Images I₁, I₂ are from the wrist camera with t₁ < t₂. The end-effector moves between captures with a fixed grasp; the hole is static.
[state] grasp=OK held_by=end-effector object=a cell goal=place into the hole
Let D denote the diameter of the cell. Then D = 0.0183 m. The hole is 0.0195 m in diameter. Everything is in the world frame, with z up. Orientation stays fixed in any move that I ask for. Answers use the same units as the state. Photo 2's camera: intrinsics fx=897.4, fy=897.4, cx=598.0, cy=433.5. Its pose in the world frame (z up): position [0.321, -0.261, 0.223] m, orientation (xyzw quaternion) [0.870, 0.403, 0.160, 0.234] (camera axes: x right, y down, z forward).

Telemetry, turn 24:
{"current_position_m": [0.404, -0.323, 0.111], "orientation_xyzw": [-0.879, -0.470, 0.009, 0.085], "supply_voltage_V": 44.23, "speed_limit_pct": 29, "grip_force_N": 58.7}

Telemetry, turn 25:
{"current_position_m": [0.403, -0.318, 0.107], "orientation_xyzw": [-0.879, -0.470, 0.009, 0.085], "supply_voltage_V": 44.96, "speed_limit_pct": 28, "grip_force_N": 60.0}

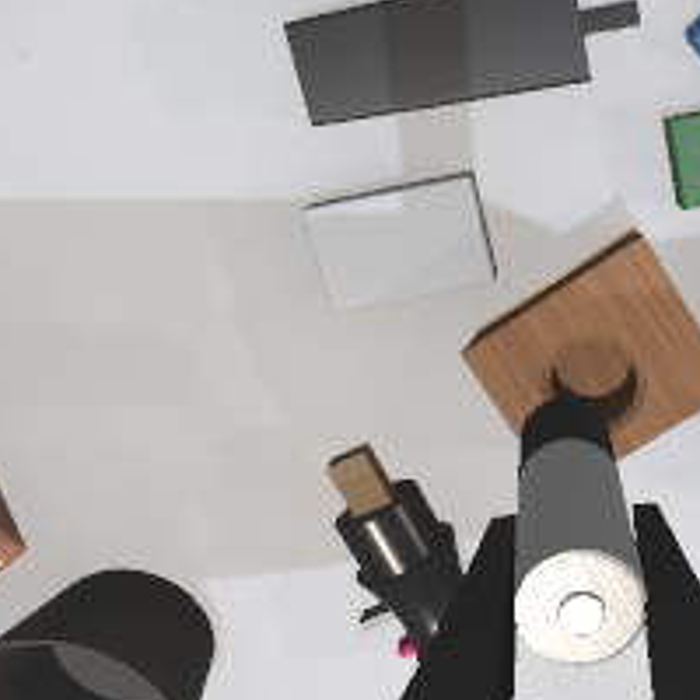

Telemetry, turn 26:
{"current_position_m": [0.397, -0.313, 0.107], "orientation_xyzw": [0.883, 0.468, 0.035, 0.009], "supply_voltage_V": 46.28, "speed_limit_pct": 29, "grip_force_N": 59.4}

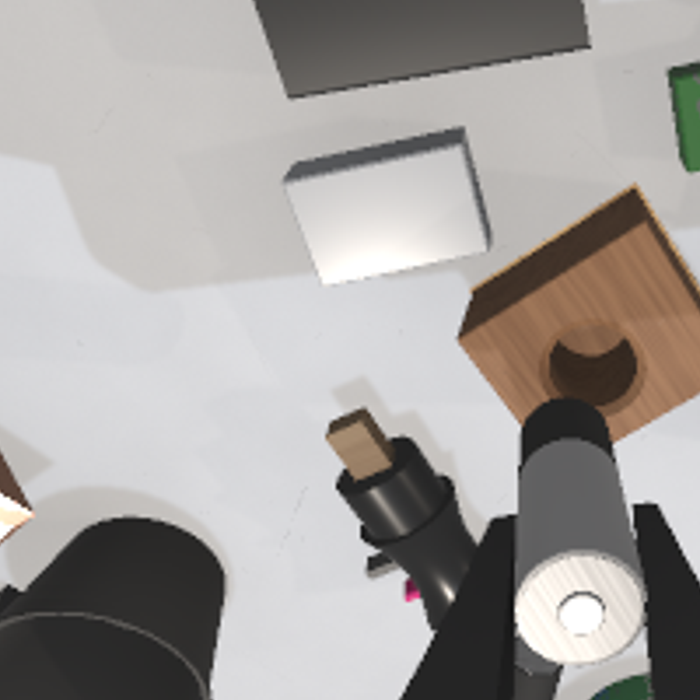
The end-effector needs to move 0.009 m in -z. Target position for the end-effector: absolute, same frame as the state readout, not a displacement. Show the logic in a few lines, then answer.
Now at [0.397, -0.313, 0.107]
Move by [0.000, 0.000, -0.009]
x: 0.397 + 0.000 = 0.397
y: -0.313 + 0.000 = -0.313
z: 0.107 - 0.009 = 0.098
Final answer: [0.397, -0.313, 0.098]

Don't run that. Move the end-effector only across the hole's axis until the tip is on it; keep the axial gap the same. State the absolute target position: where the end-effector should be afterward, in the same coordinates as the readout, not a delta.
[0.395, -0.304, 0.107]

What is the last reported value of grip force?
59.4 N
